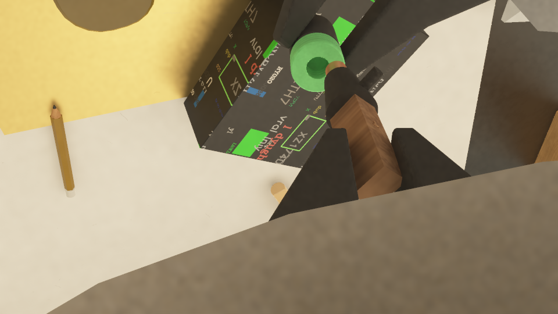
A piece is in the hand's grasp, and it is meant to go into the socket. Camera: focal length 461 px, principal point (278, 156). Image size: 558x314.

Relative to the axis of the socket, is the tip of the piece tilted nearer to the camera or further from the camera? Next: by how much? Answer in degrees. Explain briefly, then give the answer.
If it were straight, the piece would be seen about 25° from end-on
It's seen about 30° from end-on
Its back end leans 30 - 25 = 5° further from the camera, so its tip points nearer to the camera
Final answer: 5° nearer

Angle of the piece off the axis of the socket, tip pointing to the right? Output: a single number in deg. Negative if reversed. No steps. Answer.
-3

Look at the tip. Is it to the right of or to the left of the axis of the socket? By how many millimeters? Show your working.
Tip at (335, 70), socket at (317, 68)
Gap along the axis ≈ 3.9 mm
Pushed straight in, it lands at (334, 63)
Its miss has a component of 16.6 px to the right
Scale that way ≈ 3.83 px/mm
Offset = 16.6 / 3.83 = 4.3 mm
Final answer: 4.3 mm right

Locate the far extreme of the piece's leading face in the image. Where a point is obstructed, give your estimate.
(337, 79)

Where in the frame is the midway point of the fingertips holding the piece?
(367, 149)

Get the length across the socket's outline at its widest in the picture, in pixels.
23

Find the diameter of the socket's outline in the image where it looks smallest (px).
21

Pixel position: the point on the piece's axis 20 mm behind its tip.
(351, 112)

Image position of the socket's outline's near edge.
(315, 57)

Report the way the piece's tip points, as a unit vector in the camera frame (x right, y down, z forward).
[-0.08, -0.62, 0.78]

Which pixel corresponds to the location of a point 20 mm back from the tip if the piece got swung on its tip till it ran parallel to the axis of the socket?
(346, 107)
